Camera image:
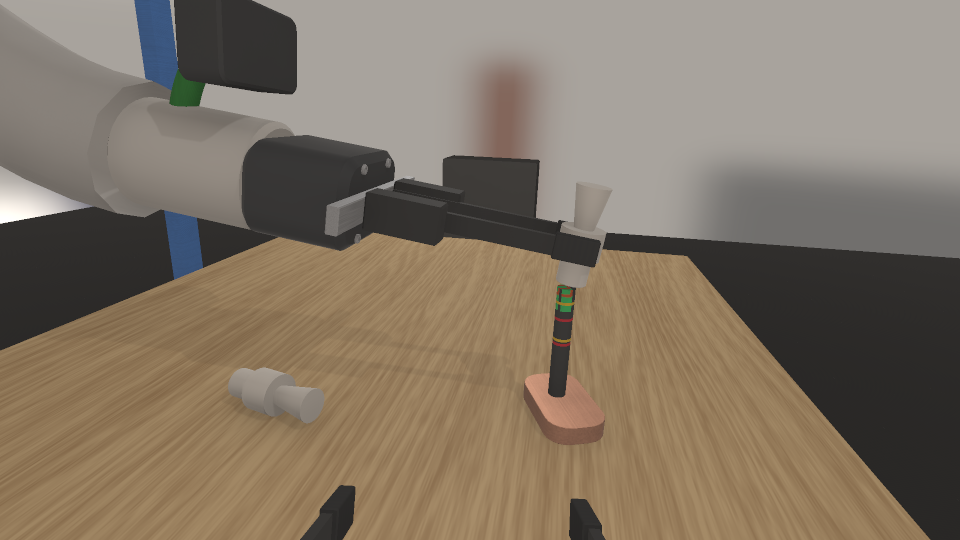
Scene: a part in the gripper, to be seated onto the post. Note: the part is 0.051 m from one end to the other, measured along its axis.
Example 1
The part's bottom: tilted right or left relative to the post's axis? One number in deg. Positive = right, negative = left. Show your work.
Bottom at [570, 282]
50 mm back along its center line: [593, 187]
If it were straight, that would be at [579, 185]
The difference has a component of 14.2 px right
At about 2.07 px/mm, that's 14.2 / 2.07 = 6.9 mm
Its rear end leans asin(6.9 / 50) = 8° that way, so its bottom points left
=> -8
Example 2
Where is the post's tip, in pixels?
[566, 287]
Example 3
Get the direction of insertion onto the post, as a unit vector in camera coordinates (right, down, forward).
[-0.04, 0.96, 0.29]
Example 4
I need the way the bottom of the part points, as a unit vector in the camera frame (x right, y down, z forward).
[-0.17, 0.93, 0.32]
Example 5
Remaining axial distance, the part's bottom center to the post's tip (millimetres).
3.0 mm
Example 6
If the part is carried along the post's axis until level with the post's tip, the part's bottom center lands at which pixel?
[570, 287]
